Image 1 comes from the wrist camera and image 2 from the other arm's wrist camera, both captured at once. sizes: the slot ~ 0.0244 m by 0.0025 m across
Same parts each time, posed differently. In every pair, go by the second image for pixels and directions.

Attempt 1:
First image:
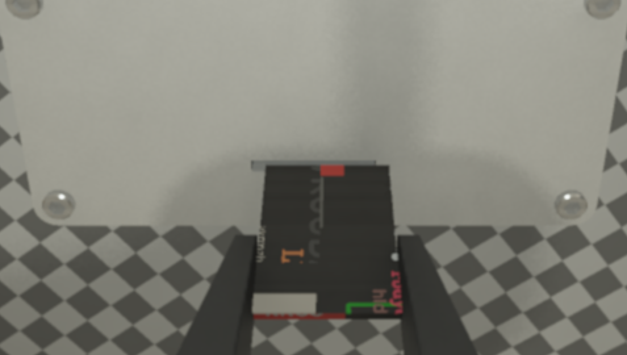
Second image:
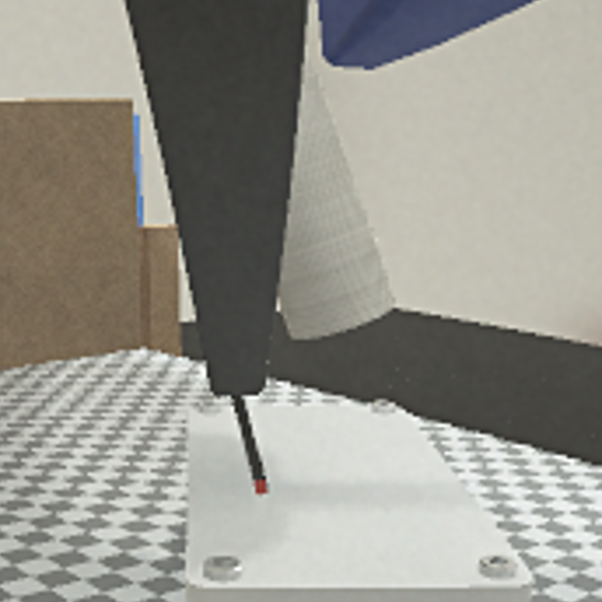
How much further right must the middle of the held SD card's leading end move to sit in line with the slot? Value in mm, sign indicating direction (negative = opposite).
0.0
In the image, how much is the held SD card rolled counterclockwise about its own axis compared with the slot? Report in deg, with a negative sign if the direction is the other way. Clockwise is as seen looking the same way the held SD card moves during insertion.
0
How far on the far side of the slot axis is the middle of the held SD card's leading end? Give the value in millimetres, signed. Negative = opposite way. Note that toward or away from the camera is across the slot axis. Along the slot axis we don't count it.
-2.7
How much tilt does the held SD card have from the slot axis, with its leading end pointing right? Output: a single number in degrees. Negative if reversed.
15
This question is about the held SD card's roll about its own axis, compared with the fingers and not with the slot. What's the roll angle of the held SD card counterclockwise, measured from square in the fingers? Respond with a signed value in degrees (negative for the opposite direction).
0
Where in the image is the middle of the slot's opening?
(258,473)
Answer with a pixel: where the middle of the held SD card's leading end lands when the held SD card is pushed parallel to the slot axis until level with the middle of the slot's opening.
(258,477)
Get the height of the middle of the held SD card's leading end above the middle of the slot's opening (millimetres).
0.4 mm

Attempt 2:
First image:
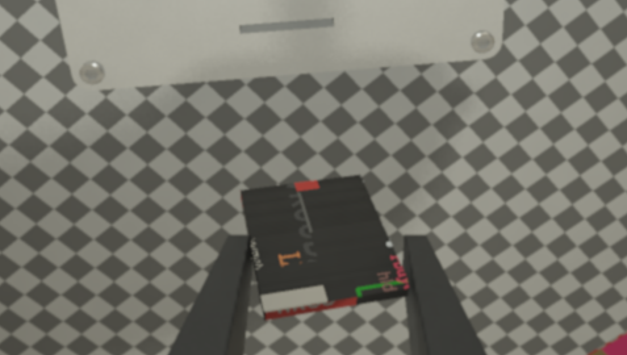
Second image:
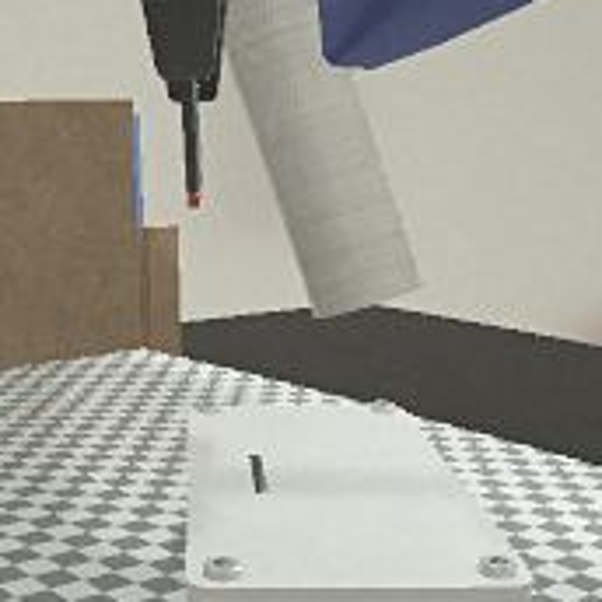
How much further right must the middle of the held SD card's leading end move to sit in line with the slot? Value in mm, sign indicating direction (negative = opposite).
11.5
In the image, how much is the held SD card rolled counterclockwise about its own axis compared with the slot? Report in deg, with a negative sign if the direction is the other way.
-3
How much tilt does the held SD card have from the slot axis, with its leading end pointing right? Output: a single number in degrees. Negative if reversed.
1
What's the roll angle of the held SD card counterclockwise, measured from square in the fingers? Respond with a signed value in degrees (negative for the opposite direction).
0
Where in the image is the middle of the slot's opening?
(258,473)
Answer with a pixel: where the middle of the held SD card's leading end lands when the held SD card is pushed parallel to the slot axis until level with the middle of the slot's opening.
(200,473)
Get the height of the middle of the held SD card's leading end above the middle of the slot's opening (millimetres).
53.6 mm

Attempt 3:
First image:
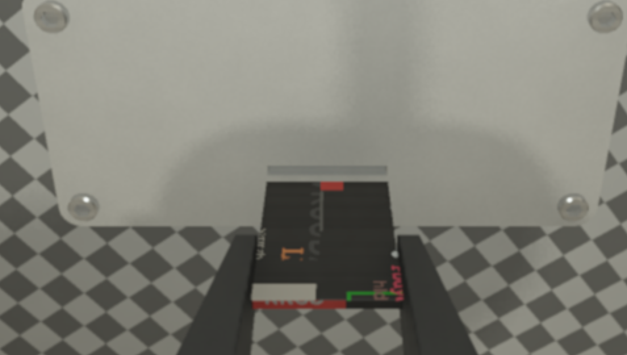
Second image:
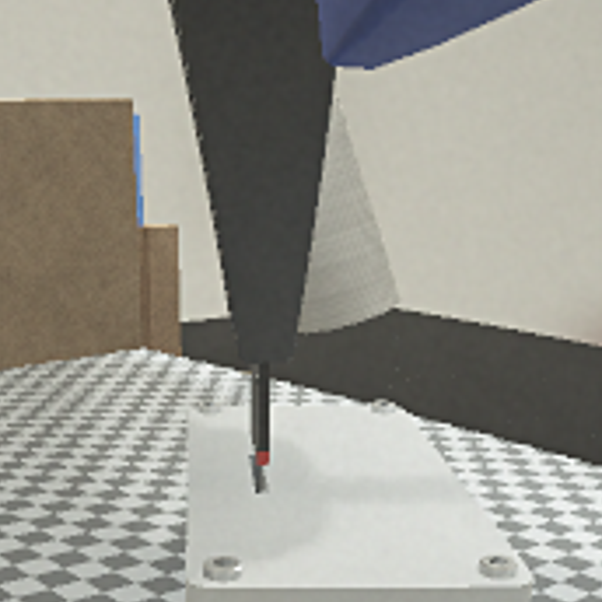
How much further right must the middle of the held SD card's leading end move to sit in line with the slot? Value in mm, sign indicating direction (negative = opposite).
0.0
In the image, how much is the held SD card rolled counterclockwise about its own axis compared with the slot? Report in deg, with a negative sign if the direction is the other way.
0
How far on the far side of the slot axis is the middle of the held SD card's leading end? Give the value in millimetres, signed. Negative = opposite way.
0.0
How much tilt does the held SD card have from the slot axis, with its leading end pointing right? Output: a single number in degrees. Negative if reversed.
0
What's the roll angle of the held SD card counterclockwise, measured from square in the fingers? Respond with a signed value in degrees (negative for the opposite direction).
0
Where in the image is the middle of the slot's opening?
(258,473)
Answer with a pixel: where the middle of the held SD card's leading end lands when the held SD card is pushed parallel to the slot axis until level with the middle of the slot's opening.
(258,473)
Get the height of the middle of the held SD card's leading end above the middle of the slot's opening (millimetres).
5.1 mm

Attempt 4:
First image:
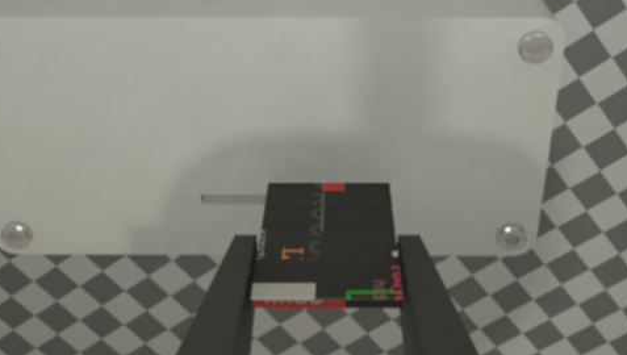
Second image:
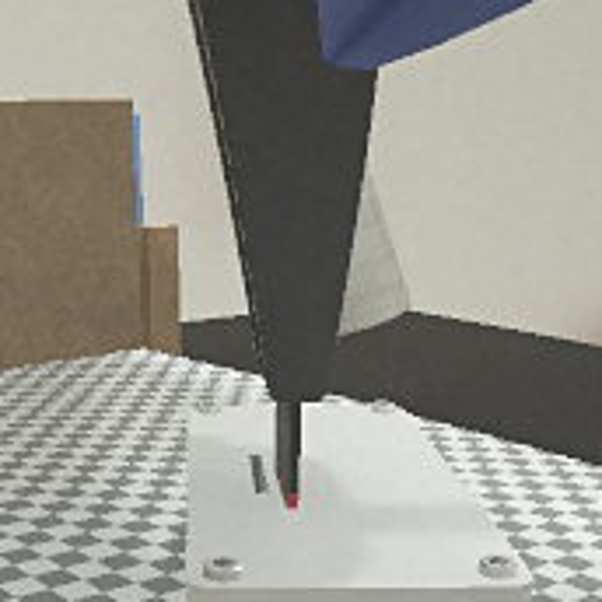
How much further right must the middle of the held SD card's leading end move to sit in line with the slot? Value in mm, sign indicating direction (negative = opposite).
-5.2
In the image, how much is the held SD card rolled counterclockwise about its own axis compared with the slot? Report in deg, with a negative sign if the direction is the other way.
1
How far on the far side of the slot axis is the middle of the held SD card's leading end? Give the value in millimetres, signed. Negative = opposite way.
-13.3
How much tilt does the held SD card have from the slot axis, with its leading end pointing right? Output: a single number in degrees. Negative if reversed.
0
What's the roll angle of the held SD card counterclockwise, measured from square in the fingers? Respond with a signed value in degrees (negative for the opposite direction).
1
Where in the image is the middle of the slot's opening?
(258,473)
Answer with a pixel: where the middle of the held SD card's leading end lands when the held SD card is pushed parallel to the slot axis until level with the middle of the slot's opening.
(285,495)
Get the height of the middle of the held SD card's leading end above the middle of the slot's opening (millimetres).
1.3 mm
